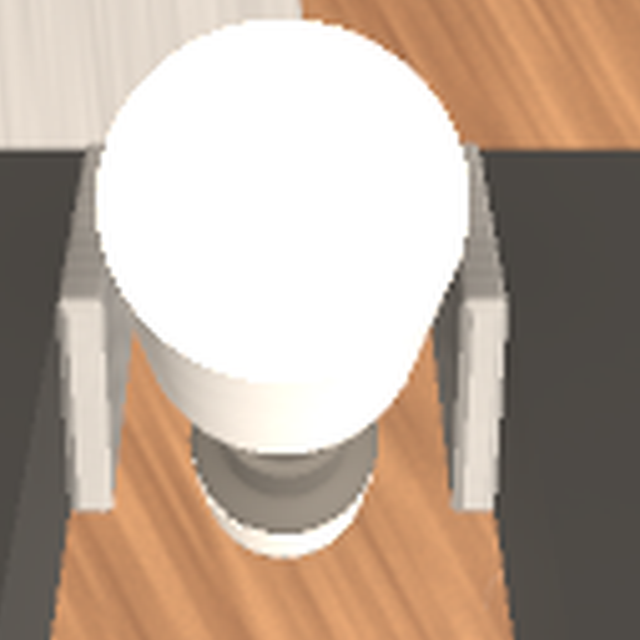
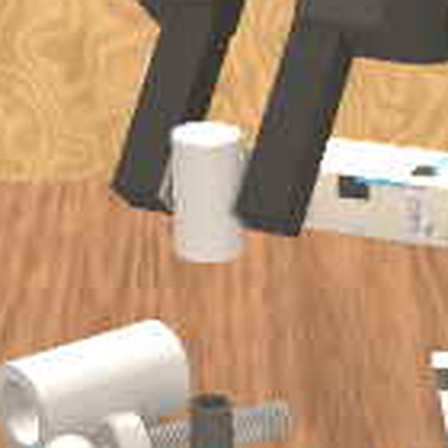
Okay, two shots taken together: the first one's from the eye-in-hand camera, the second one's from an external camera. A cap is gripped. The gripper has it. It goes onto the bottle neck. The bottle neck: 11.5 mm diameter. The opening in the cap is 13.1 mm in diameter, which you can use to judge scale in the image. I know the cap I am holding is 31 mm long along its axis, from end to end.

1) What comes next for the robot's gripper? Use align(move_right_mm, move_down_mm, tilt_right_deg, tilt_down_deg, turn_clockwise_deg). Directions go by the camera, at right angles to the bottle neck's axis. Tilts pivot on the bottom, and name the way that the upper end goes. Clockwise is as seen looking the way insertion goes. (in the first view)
align(0.2, -0.1, 0, 0, 0)
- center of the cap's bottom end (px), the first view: (281,314)
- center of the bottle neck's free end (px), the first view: (284,406)
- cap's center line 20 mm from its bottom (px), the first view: (282,247)
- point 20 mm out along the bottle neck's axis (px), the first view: (284,369)
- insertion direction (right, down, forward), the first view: [0.00, 0.19, 0.98]
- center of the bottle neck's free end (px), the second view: (210,402)
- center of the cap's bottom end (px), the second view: (208,250)
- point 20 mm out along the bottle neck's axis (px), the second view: (209,333)
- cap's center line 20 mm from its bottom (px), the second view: (207,176)
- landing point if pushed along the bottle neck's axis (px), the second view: (211,402)
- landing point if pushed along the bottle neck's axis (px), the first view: (281,407)
